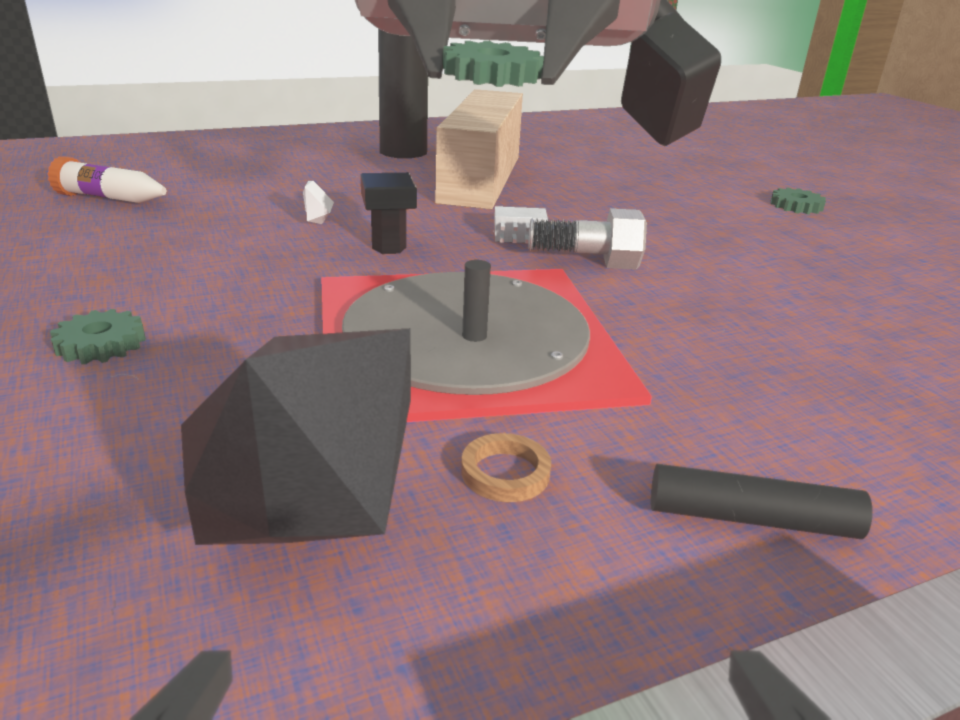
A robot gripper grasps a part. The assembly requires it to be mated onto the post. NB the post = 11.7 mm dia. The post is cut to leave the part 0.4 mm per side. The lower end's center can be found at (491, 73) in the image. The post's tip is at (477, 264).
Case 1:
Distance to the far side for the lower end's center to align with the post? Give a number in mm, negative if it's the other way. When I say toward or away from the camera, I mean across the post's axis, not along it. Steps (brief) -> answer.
Lower end at (491, 73), post at (477, 264)
Gap along the axis ≈ 80.6 mm
Pushed straight on, it lands at (482, 264)
Its miss has a component of 0.7 px to the far side
Scale that way ≈ 0.88 px/mm
Offset = 0.7 / 0.88 = 0.8 mm
So: -0.8
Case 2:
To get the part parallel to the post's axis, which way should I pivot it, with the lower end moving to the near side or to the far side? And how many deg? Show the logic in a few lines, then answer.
If it were straight, the part would be seen about 81° from end-on
It's seen about 77° from end-on
Its back end leans 81 - 77 = 4° to the near side, so its lower end points to the far side
So: 4° to the near side
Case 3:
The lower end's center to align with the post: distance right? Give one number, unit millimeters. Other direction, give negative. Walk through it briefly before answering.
Lower end at (491, 73), post at (477, 264)
Gap along the axis ≈ 80.6 mm
Pushed straight on, it lands at (482, 264)
Its miss has a component of 4.7 px right
Scale that way ≈ 2.23 px/mm
Offset = 4.7 / 2.23 = 2.1 mm
So: -2.1
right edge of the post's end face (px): (490, 265)
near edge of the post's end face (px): (477, 269)
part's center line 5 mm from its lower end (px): (493, 60)
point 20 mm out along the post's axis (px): (479, 221)
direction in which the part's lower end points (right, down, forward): [-0.07, 0.82, 0.57]
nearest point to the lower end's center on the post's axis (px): (486, 73)
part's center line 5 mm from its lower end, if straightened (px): (492, 60)
